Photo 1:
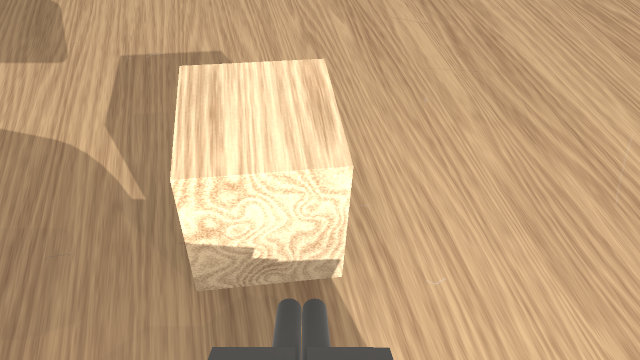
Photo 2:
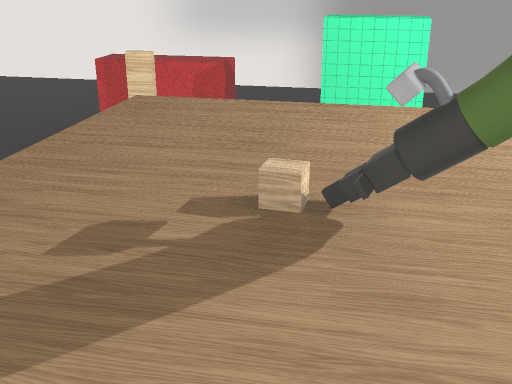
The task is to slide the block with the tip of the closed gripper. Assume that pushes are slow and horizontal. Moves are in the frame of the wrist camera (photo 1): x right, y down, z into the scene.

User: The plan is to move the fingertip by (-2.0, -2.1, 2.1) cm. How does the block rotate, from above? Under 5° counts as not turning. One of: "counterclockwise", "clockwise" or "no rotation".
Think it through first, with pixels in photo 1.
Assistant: The push goes from (301, 341) to (236, 246).
In photo 1, it goes mostly up.
The center of mass is at (261, 172). Projected to the push's height, it's at (263, 204).
The push's line passes left of the center of mass.
Pushing up, left of the center of mass, turns it clockwise.
Answer: clockwise

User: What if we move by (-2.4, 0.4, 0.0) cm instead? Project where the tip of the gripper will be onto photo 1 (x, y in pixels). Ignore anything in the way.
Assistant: (206, 359)
